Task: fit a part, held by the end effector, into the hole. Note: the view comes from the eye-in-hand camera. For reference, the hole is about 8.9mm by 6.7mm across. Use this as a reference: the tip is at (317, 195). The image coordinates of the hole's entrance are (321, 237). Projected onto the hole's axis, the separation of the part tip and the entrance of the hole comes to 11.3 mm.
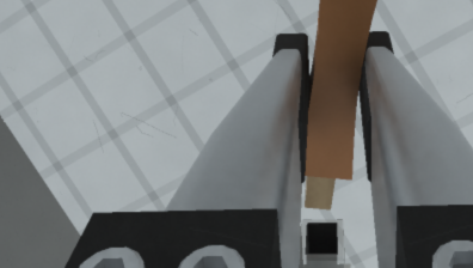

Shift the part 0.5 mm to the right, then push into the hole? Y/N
No. Swing the part's tail end 8° to the left and 4° further from the camera, pivoting on its tip. Then make that move, and slide it straight in.
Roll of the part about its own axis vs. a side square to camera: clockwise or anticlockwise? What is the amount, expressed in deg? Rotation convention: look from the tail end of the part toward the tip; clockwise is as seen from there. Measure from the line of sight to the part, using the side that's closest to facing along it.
Anticlockwise, 5°
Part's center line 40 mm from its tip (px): (340, 30)
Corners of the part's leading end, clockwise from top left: (305, 181), (330, 184), (330, 210), (304, 208)
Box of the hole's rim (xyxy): [306, 222, 337, 253]
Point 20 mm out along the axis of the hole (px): (319, 161)
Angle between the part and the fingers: 89°
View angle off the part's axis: 47°
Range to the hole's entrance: 13.5 cm
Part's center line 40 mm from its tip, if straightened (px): (311, 23)
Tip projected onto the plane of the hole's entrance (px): (319, 238)
